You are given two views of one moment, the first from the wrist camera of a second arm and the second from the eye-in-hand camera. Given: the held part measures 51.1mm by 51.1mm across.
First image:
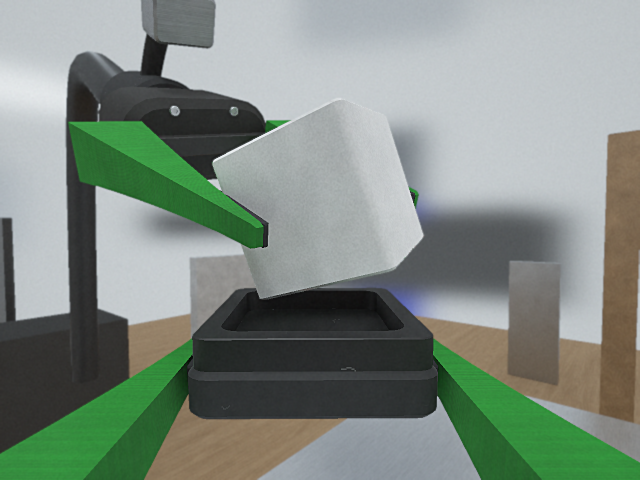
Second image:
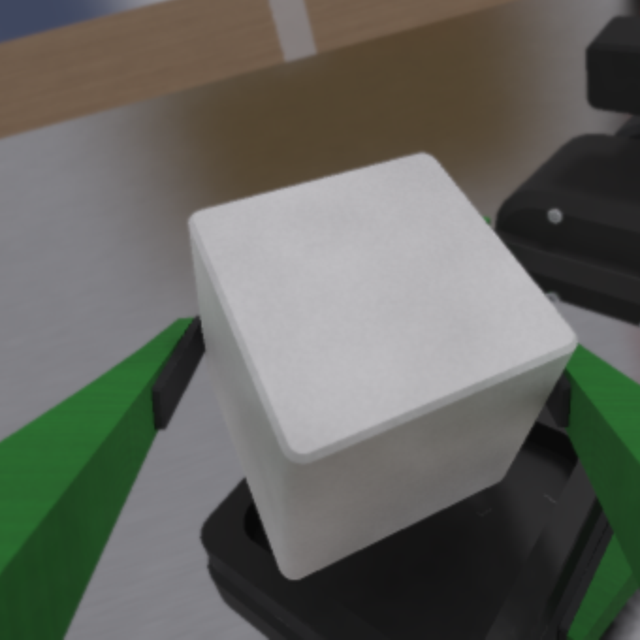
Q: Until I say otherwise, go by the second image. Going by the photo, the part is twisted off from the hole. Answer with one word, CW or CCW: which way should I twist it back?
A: CCW
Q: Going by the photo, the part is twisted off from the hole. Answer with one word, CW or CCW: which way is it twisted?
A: CW
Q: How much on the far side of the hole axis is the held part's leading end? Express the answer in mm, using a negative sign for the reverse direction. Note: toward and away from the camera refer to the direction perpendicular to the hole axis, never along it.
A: 9.0
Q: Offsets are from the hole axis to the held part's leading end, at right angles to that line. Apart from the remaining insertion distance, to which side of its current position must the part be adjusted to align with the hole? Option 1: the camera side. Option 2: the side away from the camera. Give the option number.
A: 1
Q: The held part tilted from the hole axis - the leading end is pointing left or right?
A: left
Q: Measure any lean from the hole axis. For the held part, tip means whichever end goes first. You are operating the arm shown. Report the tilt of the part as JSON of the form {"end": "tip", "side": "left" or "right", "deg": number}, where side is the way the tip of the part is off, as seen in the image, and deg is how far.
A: {"end": "tip", "side": "left", "deg": 12.0}
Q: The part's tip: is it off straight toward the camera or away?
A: Away, by 14.3°.
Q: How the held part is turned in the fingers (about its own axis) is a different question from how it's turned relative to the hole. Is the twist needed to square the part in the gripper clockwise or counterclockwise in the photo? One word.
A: clockwise
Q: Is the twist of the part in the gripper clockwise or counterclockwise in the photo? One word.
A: counterclockwise
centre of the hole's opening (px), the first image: (312, 306)
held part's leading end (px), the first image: (347, 267)
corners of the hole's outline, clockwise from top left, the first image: (248, 290), (374, 290), (409, 330), (216, 331)
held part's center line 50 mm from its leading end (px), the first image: (305, 139)
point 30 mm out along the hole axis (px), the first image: (312, 227)
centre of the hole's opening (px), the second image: (411, 484)
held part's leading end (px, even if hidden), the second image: (350, 419)
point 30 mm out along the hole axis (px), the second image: (392, 393)
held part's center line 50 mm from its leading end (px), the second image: (374, 277)
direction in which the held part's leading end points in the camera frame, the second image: [-0.09, 0.71, 0.70]
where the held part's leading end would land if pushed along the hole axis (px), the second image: (361, 461)
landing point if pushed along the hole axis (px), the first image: (347, 305)
